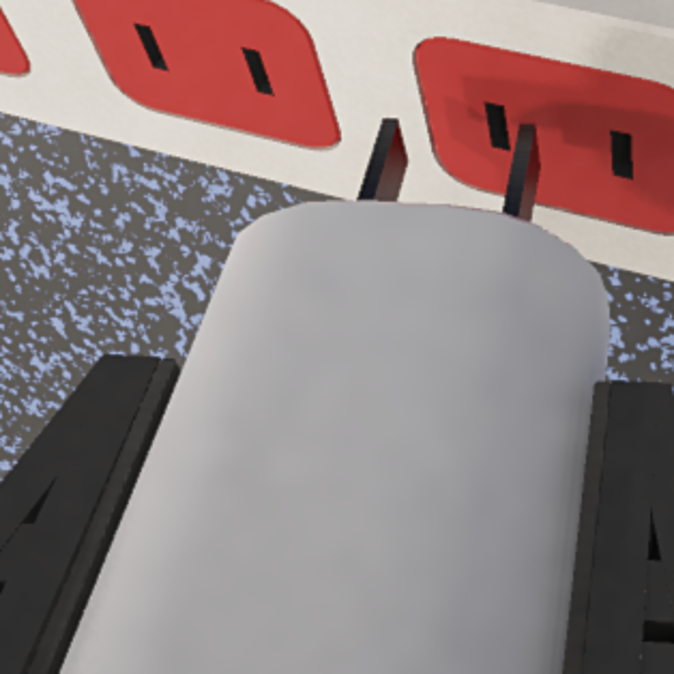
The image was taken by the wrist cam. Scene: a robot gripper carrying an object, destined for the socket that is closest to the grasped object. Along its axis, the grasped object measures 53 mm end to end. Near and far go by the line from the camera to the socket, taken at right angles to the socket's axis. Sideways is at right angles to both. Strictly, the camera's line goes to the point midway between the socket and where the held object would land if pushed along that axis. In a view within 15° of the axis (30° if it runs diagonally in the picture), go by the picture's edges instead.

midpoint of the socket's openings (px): (559, 140)
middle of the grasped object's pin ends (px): (463, 139)
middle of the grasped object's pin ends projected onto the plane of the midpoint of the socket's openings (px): (480, 107)
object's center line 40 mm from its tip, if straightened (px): (223, 587)
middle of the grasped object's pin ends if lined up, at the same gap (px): (544, 173)

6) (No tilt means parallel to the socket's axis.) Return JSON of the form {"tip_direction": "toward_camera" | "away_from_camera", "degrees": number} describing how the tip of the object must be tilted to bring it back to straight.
{"tip_direction": "toward_camera", "degrees": 5}

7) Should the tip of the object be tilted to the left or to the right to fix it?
The tip should be tilted to the right.

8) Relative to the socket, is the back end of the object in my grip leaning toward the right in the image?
Yes

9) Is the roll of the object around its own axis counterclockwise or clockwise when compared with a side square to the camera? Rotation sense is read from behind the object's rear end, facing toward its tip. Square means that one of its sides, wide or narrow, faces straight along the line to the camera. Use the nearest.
counterclockwise
